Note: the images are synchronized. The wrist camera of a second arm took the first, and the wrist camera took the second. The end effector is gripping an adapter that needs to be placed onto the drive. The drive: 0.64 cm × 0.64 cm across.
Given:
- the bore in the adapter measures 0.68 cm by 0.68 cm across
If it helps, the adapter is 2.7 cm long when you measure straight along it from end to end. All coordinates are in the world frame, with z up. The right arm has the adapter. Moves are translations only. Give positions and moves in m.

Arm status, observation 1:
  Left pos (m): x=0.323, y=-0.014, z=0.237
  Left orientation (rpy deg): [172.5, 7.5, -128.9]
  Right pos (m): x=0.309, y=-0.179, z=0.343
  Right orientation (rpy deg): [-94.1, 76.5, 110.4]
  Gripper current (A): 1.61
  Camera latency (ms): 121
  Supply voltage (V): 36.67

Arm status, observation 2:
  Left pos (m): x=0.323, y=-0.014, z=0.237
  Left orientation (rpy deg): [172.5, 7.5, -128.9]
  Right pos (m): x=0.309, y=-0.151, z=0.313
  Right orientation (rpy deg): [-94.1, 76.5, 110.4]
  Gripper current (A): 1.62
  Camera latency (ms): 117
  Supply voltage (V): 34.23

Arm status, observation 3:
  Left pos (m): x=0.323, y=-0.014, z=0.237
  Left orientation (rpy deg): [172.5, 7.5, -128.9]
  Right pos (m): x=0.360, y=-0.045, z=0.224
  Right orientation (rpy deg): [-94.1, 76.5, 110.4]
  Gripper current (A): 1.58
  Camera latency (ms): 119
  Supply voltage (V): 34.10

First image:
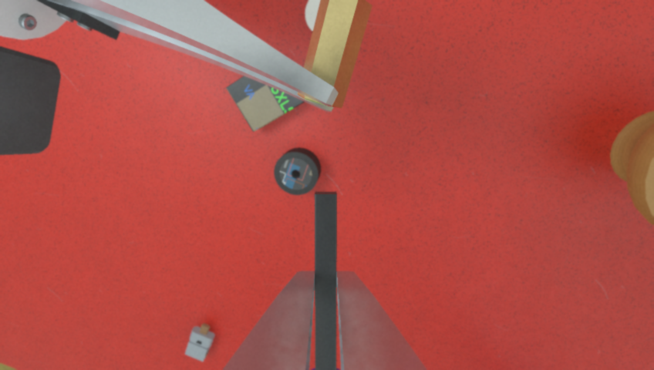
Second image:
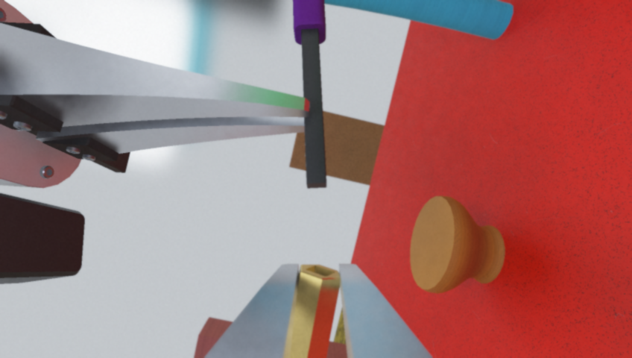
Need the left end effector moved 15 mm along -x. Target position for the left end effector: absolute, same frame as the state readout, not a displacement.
x=0.308, y=-0.014, z=0.237
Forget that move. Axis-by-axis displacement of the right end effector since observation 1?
x=0.051, y=0.134, z=-0.119
